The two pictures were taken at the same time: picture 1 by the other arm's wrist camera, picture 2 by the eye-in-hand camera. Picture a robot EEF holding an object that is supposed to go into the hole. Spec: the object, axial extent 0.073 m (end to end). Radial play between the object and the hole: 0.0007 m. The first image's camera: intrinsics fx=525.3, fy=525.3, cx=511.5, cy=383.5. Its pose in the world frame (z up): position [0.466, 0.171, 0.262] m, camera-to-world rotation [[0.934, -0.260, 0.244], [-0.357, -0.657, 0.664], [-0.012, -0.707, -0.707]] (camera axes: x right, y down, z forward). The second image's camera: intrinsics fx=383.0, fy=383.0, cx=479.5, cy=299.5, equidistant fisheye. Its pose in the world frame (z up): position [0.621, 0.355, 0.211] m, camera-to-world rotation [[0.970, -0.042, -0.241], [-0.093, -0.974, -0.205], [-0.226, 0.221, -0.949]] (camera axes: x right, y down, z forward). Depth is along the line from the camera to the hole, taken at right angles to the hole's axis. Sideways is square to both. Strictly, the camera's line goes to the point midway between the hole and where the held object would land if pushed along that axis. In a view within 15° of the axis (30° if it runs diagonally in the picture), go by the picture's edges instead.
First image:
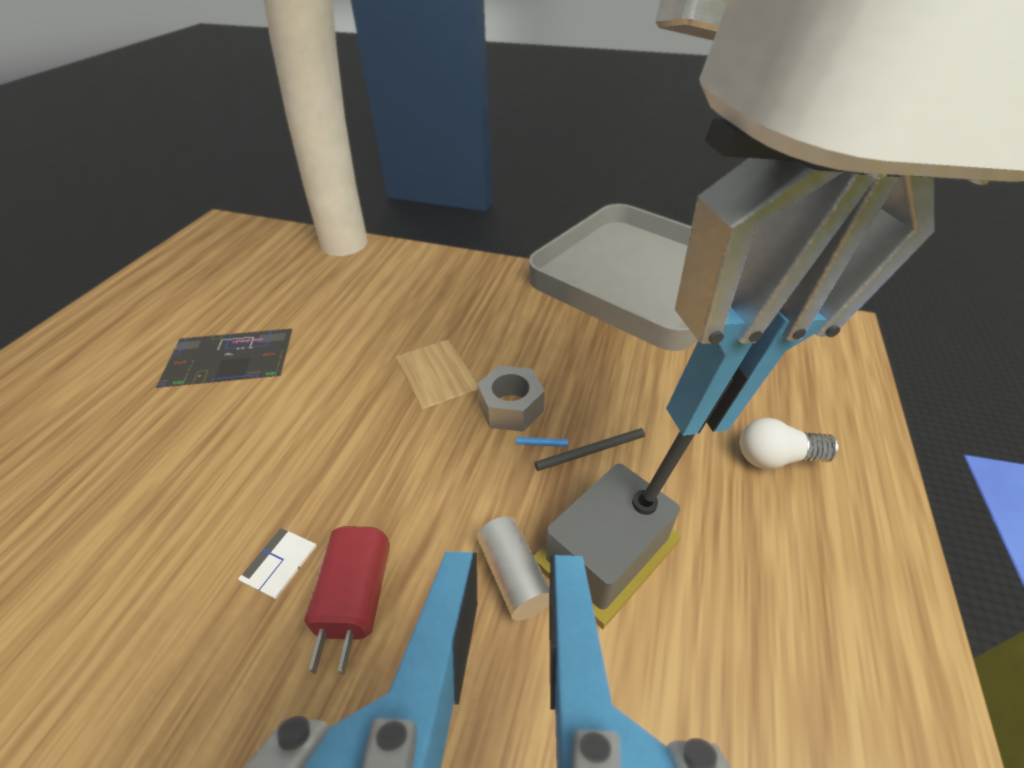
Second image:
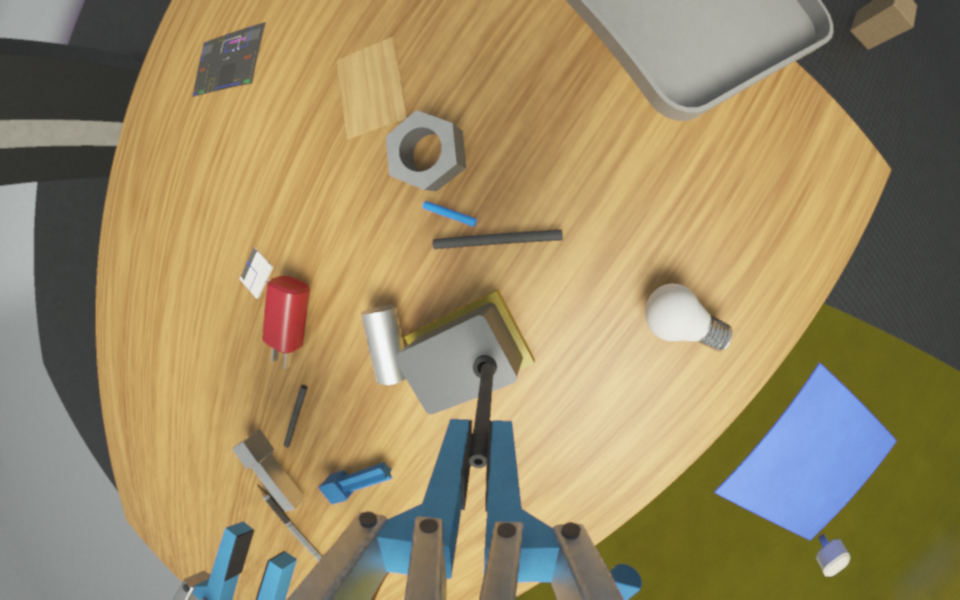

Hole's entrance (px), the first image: (645, 500)
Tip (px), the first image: (649, 496)
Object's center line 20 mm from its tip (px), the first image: (664, 471)
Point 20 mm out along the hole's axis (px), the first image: (652, 476)
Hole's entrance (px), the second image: (484, 368)
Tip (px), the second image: (487, 368)
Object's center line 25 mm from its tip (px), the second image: (485, 392)
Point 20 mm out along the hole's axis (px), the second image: (474, 385)
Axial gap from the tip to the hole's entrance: 1.7 mm
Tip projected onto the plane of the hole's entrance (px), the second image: (488, 367)
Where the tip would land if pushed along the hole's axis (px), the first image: (648, 498)
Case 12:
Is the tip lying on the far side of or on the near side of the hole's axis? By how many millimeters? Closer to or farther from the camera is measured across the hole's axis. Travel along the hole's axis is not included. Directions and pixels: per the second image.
1.6 mm to the near side
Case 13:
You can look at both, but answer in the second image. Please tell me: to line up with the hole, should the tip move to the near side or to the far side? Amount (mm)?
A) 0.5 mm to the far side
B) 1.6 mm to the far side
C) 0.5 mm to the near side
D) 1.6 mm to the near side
B
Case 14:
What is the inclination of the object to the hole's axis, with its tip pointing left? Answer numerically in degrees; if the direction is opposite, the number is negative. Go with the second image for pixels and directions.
+9.4
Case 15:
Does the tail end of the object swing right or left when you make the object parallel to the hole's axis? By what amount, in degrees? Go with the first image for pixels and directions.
8.5° left
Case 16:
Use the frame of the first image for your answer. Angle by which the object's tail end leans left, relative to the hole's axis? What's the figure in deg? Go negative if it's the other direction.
-8.5
